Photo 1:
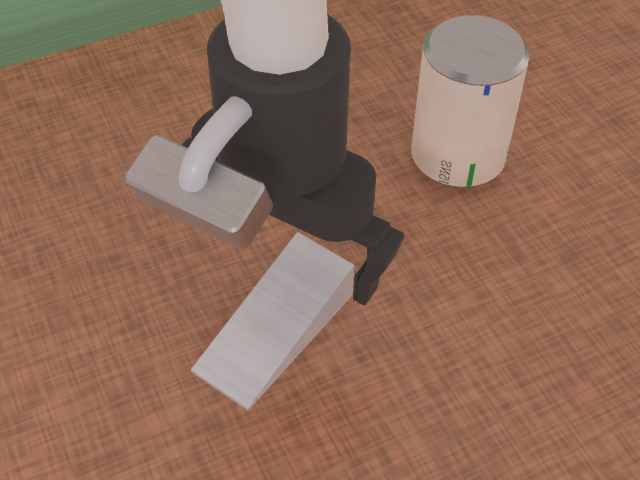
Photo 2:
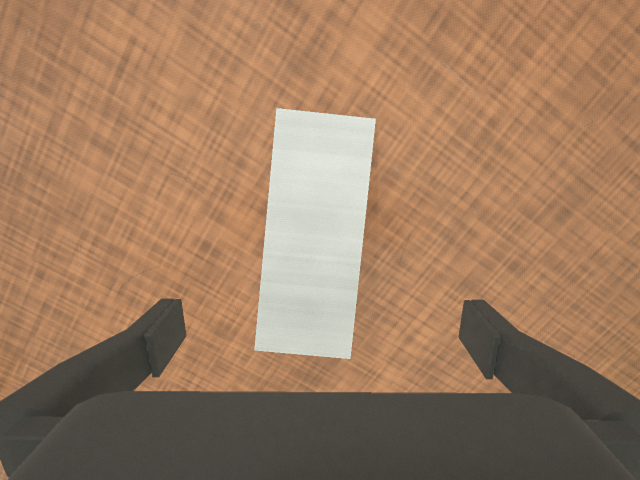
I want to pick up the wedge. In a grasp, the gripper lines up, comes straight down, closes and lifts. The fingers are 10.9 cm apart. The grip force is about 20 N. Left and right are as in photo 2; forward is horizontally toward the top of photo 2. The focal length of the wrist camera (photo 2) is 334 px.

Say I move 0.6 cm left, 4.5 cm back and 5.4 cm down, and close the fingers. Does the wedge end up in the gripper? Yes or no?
No
